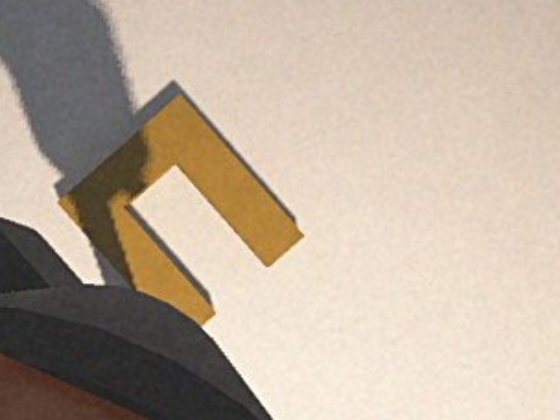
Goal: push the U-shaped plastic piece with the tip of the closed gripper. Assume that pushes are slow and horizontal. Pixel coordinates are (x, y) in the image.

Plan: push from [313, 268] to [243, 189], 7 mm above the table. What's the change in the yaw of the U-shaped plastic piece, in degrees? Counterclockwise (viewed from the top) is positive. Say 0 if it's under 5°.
21
